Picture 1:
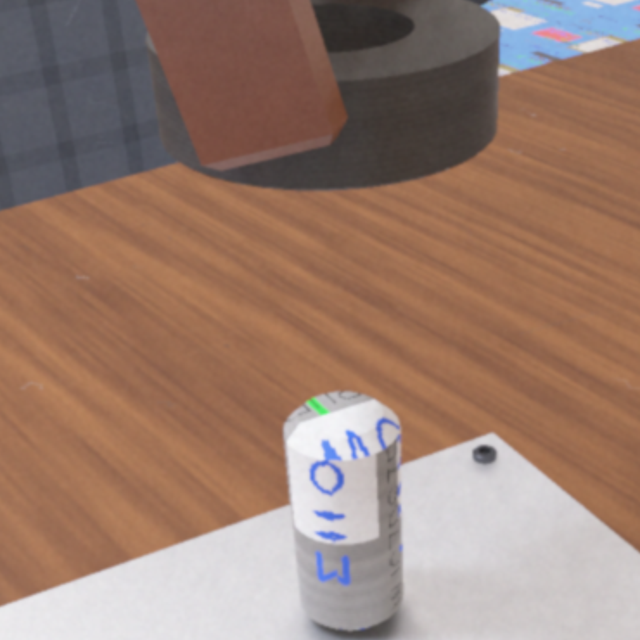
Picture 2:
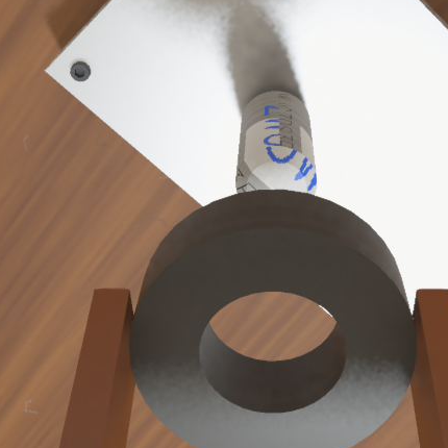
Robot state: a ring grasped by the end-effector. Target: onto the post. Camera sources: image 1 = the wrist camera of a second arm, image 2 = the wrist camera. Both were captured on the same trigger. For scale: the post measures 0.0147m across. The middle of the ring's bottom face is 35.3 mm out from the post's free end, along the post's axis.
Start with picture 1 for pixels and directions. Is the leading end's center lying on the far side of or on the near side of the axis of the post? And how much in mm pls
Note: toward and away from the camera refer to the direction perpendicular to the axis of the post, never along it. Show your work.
Picture 1: leading end at (330, 127), post at (340, 413)
Picture 2: leading end at (272, 305), post at (276, 188)
Let g be the gap along the axis, d the offset away from picture 1's camera, and s the offset to the right in picture 1
s ≈ 0.7 mm
In picture 1 it looks 30.1 mm out along the axis: 0.85 g + 0.53 d = 30.1
In picture 2 it looks -0.6 mm across the axis (right is positive): -0.95 d - 0.31 s = -0.6
Solving: g = 35.2 mm, d = 0.4 mm
Answer: far side, 0.4 mm
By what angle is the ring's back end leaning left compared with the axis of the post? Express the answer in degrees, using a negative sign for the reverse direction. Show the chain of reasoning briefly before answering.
Leading end at (330, 127)
10 mm back along its center line: (324, 27)
If it were straight, that would be at (324, 27)
The difference has a component of 0.1 px left
At about 9.96 px/mm, that's 0.1 / 9.96 = 0.0 mm
Its back end leans asin(0.0 / 10) = 0° that way
Answer: 0
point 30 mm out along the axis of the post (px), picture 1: (326, 178)
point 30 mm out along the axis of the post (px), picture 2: (277, 286)
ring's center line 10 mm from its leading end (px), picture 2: (272, 354)
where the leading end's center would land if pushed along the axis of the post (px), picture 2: (272, 185)
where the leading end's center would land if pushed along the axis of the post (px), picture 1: (346, 412)
